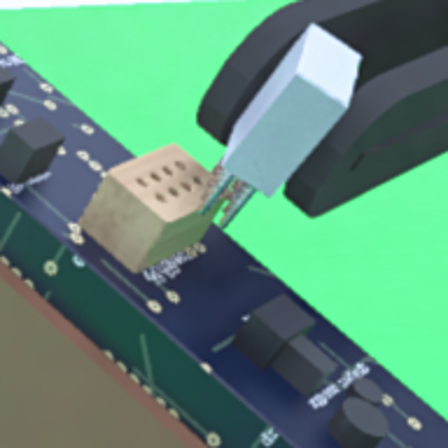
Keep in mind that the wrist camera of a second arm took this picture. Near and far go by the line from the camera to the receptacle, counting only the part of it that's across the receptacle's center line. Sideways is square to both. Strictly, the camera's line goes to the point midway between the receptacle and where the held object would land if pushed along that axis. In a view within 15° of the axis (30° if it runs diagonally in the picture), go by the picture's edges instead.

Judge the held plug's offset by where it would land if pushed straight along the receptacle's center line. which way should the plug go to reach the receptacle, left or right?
left
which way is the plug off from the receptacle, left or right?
right
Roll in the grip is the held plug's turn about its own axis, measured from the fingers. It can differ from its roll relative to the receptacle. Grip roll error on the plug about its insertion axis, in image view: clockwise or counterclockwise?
counterclockwise
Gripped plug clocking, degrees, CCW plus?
+24°
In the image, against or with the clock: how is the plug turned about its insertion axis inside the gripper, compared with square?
against the clock
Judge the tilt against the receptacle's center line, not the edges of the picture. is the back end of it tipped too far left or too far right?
right
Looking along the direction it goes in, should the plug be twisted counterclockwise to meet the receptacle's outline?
No.
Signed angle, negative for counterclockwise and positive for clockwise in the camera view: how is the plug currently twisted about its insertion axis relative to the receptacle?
-24°
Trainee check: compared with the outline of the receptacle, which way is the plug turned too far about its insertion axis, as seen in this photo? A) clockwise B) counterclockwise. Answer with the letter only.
B
